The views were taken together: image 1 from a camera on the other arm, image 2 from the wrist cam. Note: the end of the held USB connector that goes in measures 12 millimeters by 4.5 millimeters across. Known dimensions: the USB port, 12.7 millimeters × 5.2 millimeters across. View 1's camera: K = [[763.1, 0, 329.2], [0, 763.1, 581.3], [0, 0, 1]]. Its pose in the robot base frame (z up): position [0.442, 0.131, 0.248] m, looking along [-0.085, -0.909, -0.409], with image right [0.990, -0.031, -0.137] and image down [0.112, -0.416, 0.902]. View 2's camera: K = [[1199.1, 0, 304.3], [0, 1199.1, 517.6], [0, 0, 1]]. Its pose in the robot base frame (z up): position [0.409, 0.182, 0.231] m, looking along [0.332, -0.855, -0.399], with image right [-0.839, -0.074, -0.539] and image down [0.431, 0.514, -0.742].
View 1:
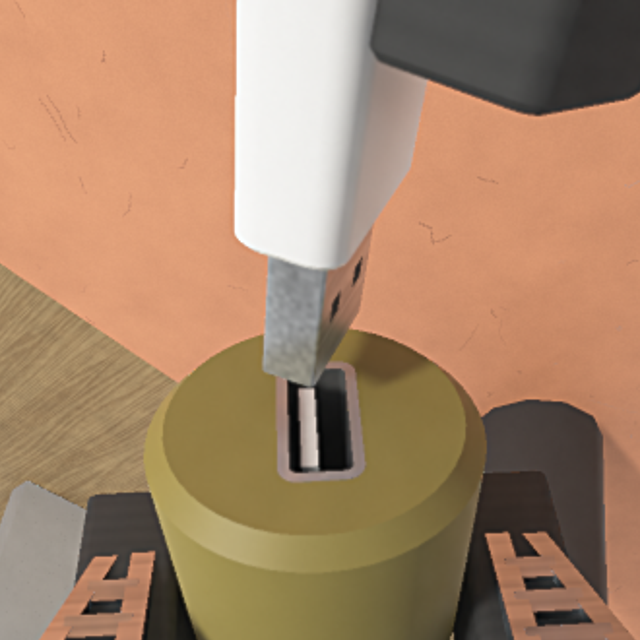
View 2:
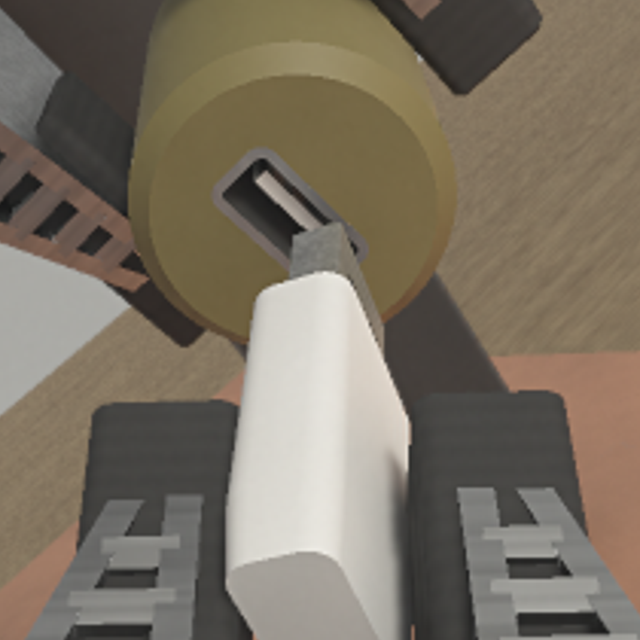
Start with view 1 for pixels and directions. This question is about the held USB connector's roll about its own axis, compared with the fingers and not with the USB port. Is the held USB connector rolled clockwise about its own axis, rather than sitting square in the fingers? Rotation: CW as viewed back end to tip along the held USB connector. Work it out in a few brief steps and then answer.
Across its tip, its midline runs from (288, 332) to (337, 348)
Square in the fingers, that would run from (293, 328) to (333, 353)
So it's rolled about 19° counterclockwise
So: no
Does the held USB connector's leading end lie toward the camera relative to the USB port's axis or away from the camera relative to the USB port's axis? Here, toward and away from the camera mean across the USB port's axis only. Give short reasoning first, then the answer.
View 1: tip at (313, 340), USB port at (318, 418)
View 2: tip at (339, 283), USB port at (291, 223)
Let g be the gap along the axis, d the offset away from view 1's camera, and s the offset to the right in view 1
s ≈ -0.1 mm
In view 1 it looks 6.5 mm out along the axis: 0.75 g + 0.67 d = 6.5
In view 2 it looks 3.8 mm across the axis (right is positive): 0.63 d - 0.78 s = 3.8
Solving: g = 3.4 mm, d = 5.9 mm
So: away
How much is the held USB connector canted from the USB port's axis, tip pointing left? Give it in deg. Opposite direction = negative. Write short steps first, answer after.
Tip at (313, 340)
20 mm back along its center line: (342, 79)
If it were straight, that would be at (299, 77)
The difference has a component of 41.9 px right
At about 15.58 px/mm, that's 41.9 / 15.58 = 2.7 mm
Its back end leans asin(2.7 / 20) = 8° that way, so its tip points left
So: 8
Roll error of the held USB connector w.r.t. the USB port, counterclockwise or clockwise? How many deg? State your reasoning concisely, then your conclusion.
Across its tip, its midline runs from (288, 332) to (337, 348)
Matched to the USB port, that would run from (286, 339) to (339, 342)
So it's rolled about 23° clockwise
So: clockwise, 23°
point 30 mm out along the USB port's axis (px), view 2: (310, 418)
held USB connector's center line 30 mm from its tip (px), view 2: (326, 523)
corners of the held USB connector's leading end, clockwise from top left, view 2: (291, 234), (341, 219), (385, 329), (338, 341)
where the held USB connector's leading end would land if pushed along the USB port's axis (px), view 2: (337, 264)
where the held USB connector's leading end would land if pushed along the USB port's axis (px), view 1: (314, 373)
